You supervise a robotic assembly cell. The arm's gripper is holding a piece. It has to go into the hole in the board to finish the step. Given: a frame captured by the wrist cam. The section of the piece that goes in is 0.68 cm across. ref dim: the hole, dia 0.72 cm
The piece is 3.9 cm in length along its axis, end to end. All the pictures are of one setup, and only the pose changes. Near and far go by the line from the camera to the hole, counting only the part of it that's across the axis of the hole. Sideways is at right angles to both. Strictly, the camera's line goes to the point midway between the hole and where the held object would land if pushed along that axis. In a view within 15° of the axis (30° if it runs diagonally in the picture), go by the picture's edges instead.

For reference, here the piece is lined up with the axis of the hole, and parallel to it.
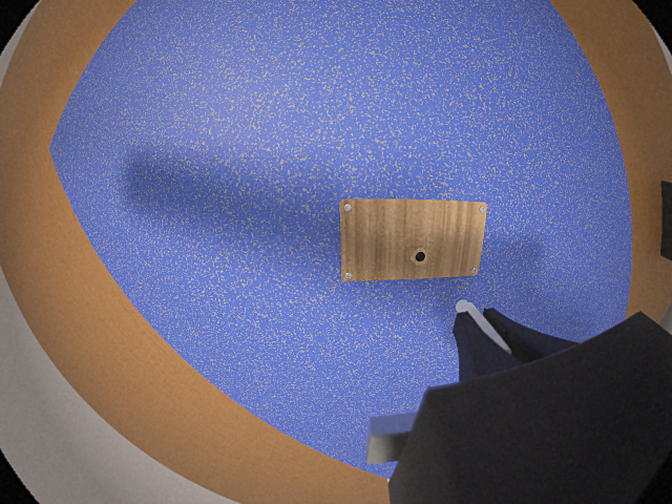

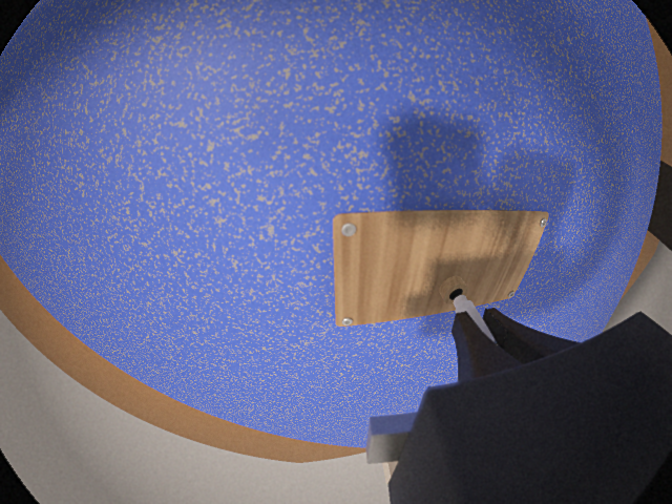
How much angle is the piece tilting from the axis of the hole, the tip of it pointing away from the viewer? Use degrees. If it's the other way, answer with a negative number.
0
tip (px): [459, 299]
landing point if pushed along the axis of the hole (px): [455, 294]

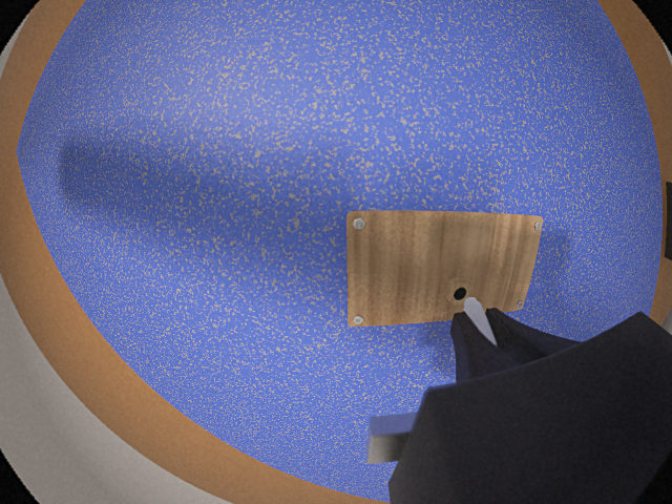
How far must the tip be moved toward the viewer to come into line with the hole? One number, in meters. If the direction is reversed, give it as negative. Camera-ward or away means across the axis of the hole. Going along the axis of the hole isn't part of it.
0.0012
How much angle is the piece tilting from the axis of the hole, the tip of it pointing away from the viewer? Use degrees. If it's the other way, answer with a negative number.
4
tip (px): [470, 302]
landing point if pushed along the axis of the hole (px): [462, 293]

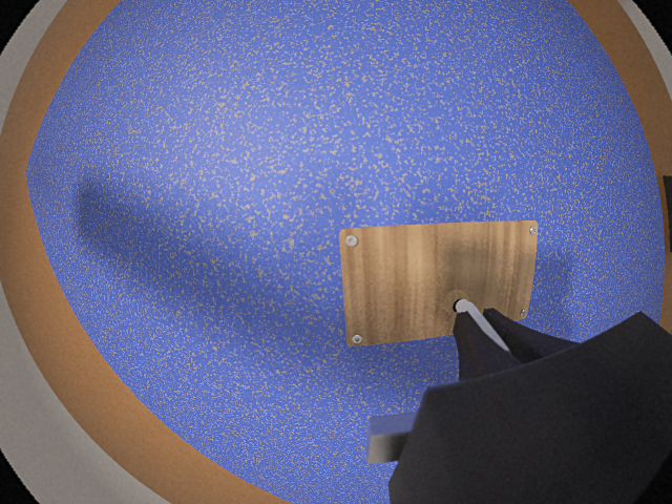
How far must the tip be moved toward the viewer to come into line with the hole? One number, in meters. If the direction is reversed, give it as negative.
-0.0024
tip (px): [461, 304]
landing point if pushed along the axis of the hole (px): [458, 301]

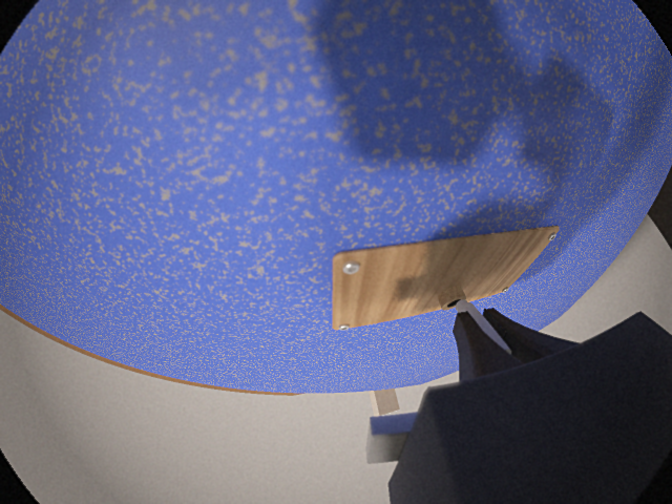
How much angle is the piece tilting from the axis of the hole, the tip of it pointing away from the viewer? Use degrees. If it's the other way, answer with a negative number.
33
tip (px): [461, 305]
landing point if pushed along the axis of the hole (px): [459, 301]

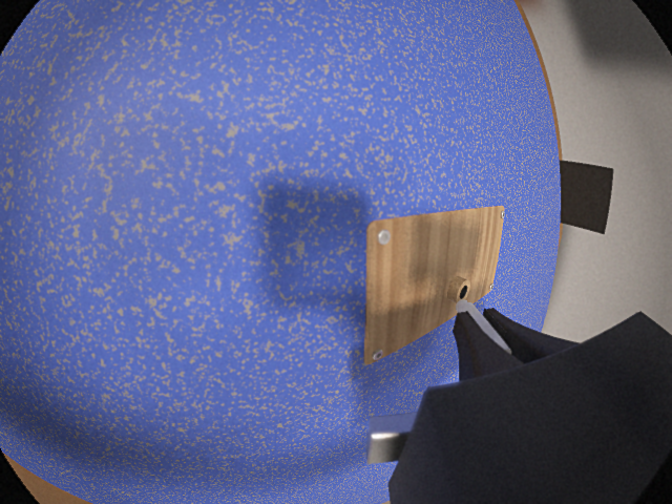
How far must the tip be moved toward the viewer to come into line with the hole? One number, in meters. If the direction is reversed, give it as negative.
-0.0053
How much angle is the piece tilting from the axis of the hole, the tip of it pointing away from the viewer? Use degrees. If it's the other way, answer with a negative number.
27
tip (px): [461, 305]
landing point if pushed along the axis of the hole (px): [454, 302]
